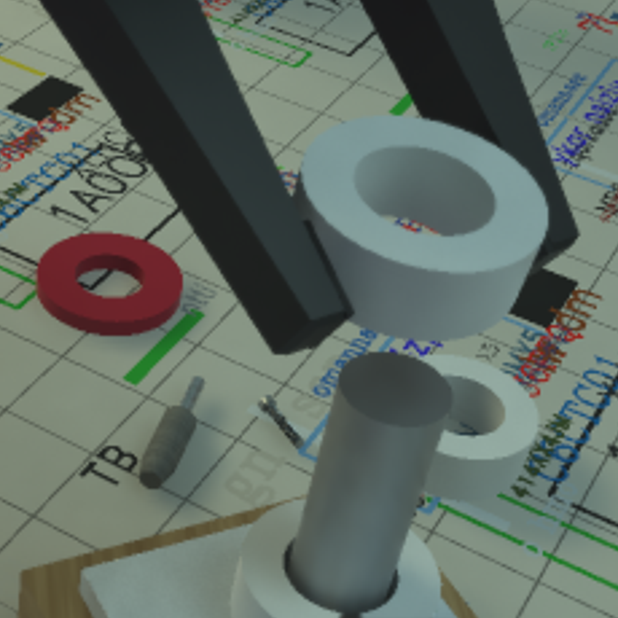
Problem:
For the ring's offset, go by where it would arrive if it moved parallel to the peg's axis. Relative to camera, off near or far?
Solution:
Far
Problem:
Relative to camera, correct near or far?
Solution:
Near
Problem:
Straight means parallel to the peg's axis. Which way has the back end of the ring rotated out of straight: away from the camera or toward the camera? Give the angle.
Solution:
Toward the camera, 3°
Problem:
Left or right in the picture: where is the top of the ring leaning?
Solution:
Right
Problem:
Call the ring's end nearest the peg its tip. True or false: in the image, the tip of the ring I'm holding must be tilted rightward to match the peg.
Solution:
True
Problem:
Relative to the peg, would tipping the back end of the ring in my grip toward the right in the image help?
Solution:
No
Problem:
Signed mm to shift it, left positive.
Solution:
-5.9 mm
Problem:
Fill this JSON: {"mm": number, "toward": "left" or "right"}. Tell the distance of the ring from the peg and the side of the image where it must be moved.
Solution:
{"mm": 5.9, "toward": "right"}
